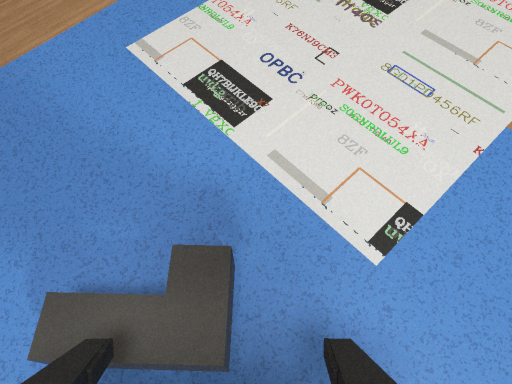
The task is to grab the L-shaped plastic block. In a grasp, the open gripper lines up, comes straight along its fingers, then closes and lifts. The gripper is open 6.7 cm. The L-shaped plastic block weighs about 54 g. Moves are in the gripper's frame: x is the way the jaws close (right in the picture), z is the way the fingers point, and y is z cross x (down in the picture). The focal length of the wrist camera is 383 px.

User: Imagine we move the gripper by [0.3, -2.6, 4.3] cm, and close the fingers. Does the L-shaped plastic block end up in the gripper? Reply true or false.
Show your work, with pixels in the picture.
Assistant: Open fingertips: [154, 230] and [315, 229]
Their height above the table: 2.9 cm
Way in: clear.
Between the pads: nothing. They close 0.3 cm to the side of it.
Answer: false

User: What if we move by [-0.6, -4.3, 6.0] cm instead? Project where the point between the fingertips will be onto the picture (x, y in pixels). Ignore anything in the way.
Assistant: [216, 183]

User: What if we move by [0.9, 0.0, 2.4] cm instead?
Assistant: [247, 310]

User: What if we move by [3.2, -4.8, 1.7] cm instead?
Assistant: [314, 189]

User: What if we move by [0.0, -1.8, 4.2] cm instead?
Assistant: [227, 248]

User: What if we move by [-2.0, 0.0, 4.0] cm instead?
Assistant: [180, 291]

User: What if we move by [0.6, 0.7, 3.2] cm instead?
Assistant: [242, 316]

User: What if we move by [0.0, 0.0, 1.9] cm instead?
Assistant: [223, 316]
